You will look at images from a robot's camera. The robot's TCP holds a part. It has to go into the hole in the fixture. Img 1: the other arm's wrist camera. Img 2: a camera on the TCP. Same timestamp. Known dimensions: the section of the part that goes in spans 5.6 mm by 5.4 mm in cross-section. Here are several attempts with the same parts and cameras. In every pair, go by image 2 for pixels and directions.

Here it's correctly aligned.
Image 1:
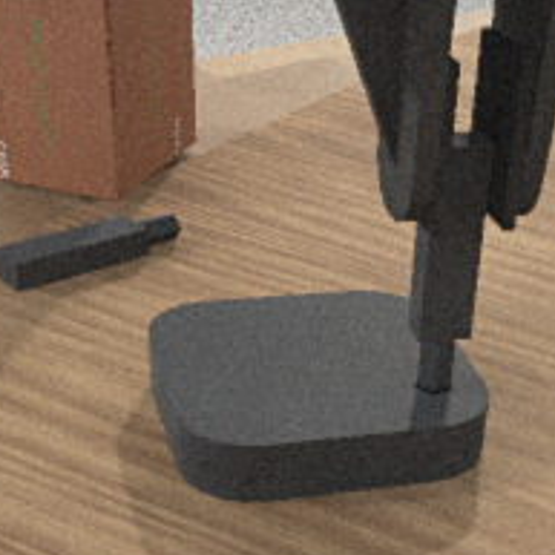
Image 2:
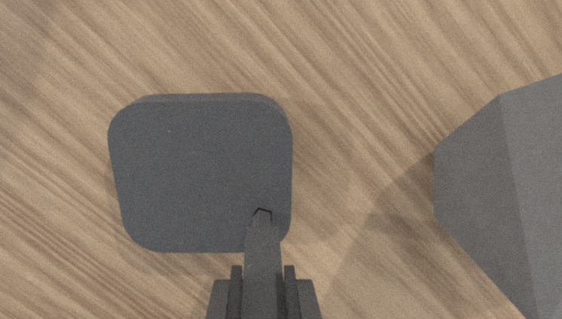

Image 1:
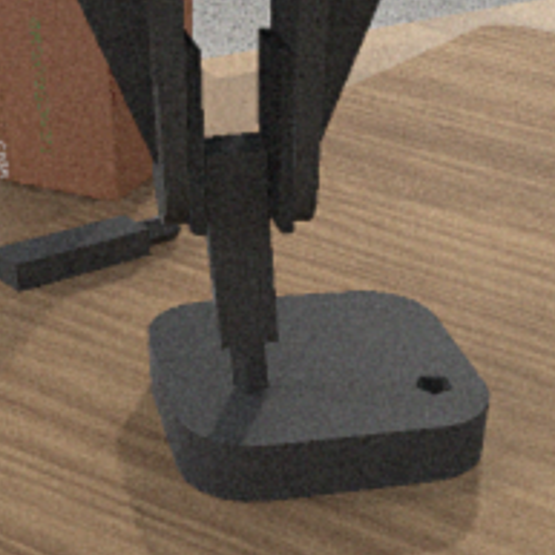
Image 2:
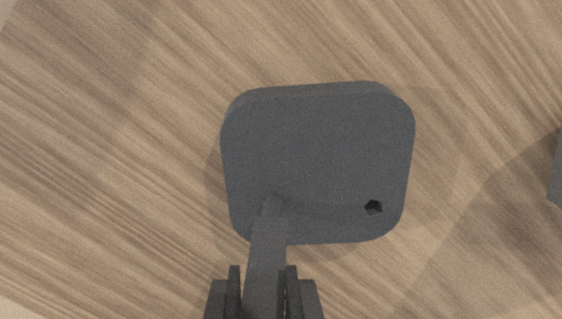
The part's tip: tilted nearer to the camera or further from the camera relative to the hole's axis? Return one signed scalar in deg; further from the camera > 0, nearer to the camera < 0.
-3.7

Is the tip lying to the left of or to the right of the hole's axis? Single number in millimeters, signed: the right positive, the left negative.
-27.9

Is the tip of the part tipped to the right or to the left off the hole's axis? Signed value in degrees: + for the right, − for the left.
6.5

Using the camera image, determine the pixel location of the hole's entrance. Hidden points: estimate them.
(373, 208)

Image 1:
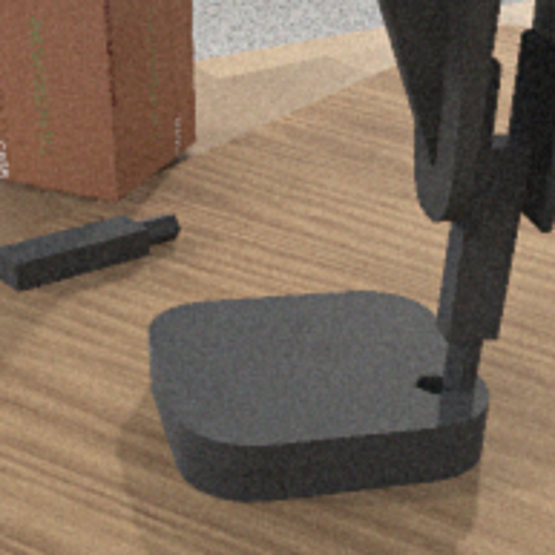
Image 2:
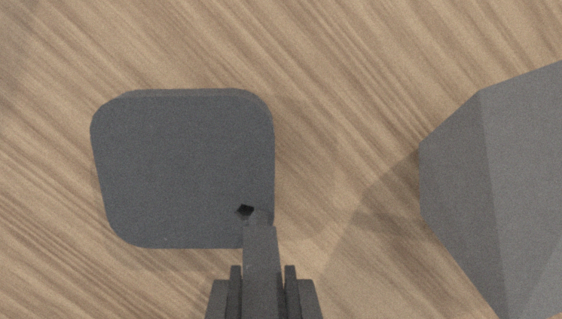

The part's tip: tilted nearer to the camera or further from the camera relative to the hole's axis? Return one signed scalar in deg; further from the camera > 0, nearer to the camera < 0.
-0.2

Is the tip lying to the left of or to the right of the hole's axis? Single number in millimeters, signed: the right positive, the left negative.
4.0

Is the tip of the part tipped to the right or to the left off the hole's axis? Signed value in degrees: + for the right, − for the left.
-2.5

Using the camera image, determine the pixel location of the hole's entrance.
(245, 213)
